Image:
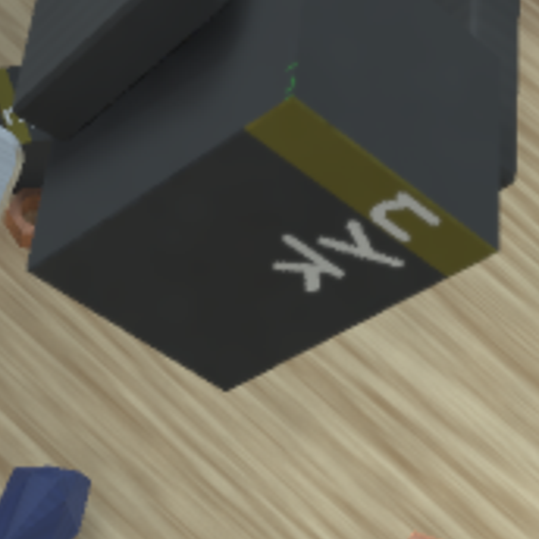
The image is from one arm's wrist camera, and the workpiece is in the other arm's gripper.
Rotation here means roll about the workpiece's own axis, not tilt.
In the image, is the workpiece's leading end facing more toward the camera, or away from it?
Toward

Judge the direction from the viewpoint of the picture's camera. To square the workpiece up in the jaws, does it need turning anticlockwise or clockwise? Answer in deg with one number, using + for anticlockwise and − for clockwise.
+5

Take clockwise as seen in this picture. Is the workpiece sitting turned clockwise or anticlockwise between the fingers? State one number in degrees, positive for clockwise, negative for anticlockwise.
+5

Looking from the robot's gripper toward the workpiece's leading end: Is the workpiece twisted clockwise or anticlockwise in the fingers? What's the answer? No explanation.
Anticlockwise
